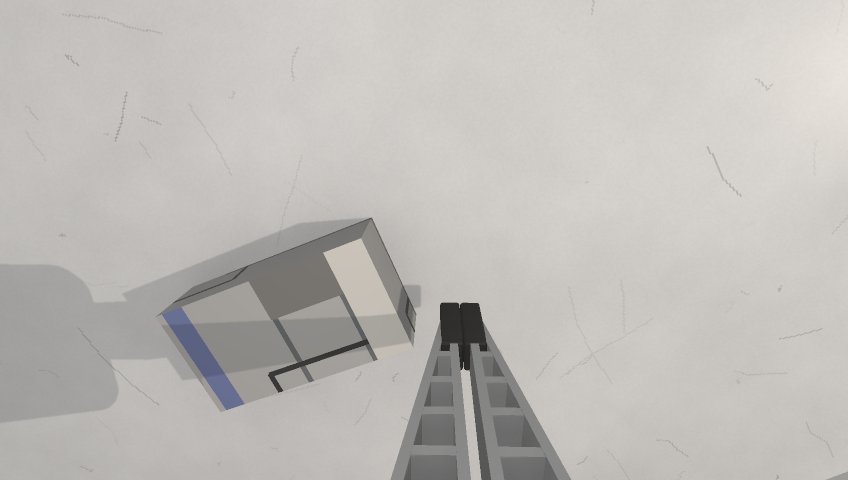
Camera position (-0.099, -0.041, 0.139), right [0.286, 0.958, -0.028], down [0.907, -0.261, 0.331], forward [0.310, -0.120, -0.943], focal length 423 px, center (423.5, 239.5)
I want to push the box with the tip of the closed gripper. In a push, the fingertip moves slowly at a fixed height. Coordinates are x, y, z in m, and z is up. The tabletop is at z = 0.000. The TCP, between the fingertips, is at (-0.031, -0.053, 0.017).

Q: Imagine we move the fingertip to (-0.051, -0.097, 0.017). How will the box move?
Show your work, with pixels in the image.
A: The push goes from (459, 314) to (309, 296).
In the image, it goes mostly left.
The center of mass is at (295, 315). Projected to the push's height, it's at (289, 324).
The push's line passes above the center of mass.
Pushing left, above the center of mass, turns it counterclockwise.
Answer: It slides, and turns counterclockwise by about 10° (seen from above).

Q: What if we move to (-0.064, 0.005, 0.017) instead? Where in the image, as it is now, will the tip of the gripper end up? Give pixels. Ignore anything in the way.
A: (625, 167)
